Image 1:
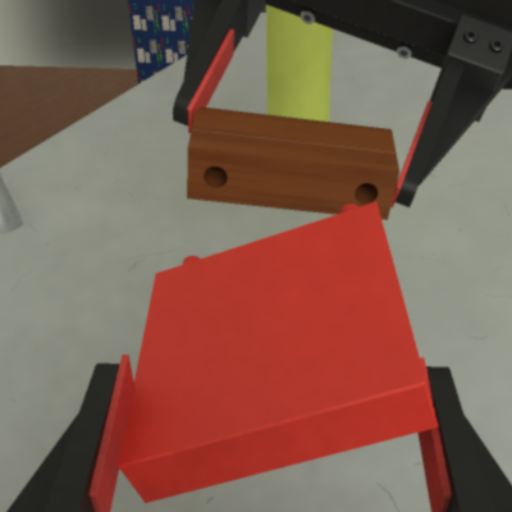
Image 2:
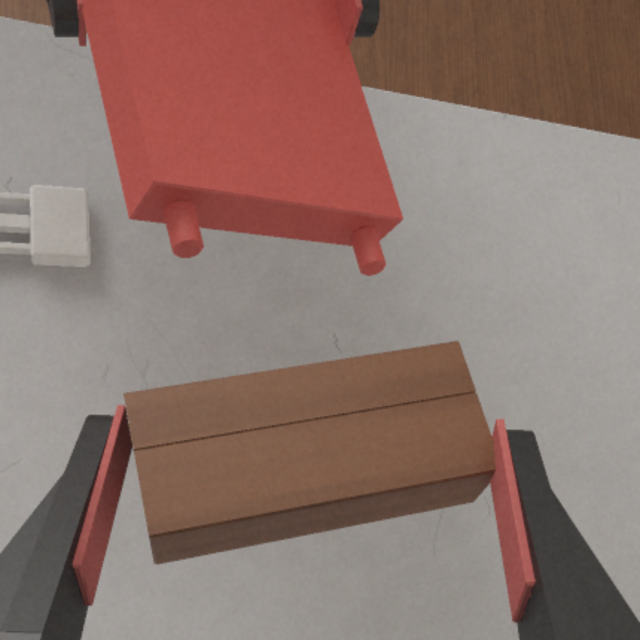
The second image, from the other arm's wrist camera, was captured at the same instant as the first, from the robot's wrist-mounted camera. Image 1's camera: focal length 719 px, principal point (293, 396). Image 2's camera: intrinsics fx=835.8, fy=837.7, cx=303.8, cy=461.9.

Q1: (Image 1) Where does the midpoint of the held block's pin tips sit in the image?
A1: (270, 238)
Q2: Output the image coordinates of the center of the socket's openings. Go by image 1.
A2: (291, 185)
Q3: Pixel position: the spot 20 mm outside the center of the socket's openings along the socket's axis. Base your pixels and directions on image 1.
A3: (291, 227)
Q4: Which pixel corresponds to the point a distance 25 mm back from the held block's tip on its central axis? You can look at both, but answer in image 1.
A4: (271, 295)
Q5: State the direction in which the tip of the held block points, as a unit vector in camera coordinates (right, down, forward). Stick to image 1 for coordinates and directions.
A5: [-0.04, -0.66, 0.75]
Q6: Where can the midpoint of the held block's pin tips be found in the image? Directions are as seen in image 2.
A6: (288, 261)
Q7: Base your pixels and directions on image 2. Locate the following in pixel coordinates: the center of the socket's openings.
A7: (293, 387)
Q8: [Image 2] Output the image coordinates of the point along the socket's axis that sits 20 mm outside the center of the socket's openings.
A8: (267, 289)
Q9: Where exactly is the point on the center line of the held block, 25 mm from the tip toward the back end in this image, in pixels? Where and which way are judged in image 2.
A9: (256, 146)
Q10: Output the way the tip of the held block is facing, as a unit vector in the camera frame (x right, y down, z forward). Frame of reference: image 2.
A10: [0.25, 0.94, -0.25]
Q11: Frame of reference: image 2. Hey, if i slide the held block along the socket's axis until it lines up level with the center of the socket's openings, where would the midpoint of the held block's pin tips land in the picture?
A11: (321, 383)
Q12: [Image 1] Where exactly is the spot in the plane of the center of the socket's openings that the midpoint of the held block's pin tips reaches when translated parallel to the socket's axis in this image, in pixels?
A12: (272, 184)
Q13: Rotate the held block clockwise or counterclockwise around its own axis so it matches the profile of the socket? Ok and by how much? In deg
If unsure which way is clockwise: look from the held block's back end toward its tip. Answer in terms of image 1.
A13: clockwise, 25°
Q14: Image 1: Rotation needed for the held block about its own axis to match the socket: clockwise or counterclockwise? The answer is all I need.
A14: clockwise
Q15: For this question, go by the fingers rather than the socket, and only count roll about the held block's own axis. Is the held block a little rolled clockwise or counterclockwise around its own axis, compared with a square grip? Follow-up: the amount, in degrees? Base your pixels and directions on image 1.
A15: counterclockwise, 20°
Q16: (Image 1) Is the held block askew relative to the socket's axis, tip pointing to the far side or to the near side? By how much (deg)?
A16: far side, 6°
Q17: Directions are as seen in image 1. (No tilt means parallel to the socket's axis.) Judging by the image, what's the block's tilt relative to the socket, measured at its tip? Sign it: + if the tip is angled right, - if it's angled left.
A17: -2°
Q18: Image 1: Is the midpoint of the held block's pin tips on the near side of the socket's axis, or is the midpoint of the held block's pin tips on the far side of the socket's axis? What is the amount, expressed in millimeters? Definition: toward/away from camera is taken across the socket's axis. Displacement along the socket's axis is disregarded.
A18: near side, 0.2 mm
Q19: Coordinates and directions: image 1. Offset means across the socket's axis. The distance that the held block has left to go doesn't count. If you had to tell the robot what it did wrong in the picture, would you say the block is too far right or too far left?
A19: I'd say it's too far left.
